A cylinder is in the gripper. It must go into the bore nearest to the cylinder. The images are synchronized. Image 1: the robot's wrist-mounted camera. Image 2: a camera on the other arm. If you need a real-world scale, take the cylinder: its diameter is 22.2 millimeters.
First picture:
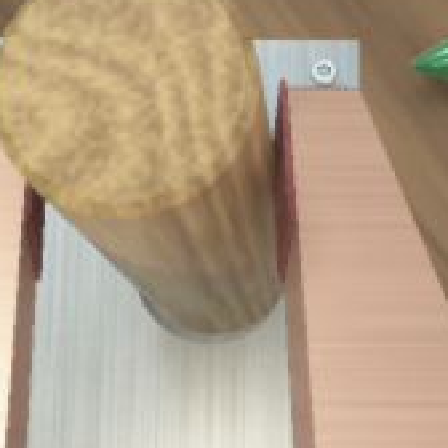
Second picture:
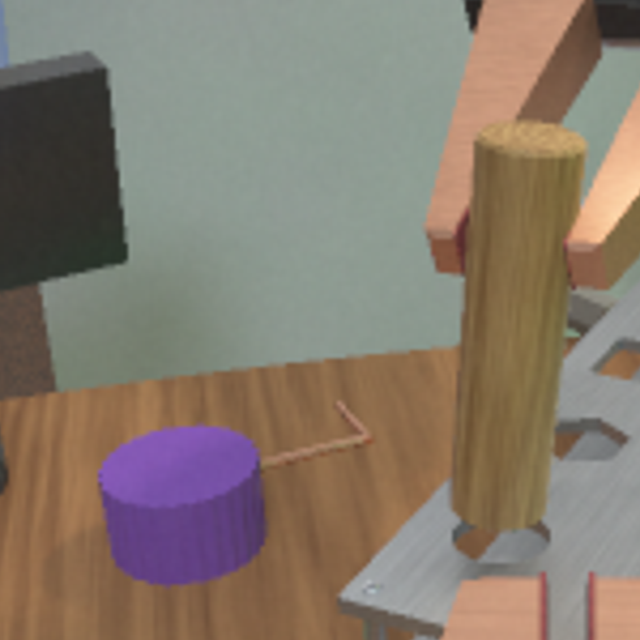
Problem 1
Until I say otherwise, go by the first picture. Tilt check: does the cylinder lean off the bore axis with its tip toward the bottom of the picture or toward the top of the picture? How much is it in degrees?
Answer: up, 1.3°
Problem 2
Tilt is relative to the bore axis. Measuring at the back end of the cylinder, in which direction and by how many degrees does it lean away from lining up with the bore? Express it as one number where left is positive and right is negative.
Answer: +4.0°
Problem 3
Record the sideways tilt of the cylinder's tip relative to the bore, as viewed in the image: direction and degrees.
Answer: Right, 4.0°
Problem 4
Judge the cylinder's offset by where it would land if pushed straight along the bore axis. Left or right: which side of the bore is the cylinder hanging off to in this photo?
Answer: right
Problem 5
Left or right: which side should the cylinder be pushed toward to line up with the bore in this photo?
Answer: left
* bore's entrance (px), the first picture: (210, 268)
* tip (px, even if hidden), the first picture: (215, 259)
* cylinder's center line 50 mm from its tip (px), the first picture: (175, 183)
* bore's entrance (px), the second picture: (501, 536)
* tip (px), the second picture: (497, 507)
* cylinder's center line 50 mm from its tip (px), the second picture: (515, 306)
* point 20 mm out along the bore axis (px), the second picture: (501, 460)
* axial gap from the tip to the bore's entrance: 7 mm
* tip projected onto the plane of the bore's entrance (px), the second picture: (497, 535)
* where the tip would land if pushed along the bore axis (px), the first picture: (216, 268)
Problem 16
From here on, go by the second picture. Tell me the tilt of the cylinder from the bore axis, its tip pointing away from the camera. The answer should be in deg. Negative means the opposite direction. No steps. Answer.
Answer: 0.4
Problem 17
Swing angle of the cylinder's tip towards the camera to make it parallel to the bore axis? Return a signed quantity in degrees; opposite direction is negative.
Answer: 0.4
